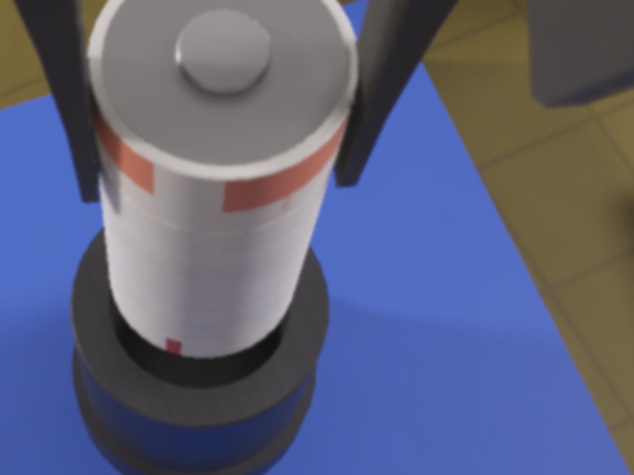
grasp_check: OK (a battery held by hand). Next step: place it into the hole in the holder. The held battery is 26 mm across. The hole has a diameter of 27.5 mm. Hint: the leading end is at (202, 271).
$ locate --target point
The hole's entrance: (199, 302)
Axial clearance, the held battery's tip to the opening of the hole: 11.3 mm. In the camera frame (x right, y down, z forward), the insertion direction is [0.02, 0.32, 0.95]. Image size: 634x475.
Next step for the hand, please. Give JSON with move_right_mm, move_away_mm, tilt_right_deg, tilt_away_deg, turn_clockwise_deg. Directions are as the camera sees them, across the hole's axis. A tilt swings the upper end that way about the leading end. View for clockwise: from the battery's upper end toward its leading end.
{"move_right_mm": 0.0, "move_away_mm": 0.0, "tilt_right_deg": 0, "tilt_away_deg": 0, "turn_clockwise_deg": 0}

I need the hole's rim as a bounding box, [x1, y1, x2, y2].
[109, 220, 290, 388]

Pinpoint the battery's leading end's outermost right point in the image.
(294, 279)

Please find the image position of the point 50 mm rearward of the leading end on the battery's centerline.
(223, 57)

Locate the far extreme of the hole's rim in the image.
(207, 220)

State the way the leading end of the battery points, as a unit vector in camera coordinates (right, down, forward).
[0.02, 0.32, 0.95]

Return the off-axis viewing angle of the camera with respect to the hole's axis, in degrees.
22.4°

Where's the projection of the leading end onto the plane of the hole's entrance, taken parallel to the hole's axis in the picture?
(199, 302)
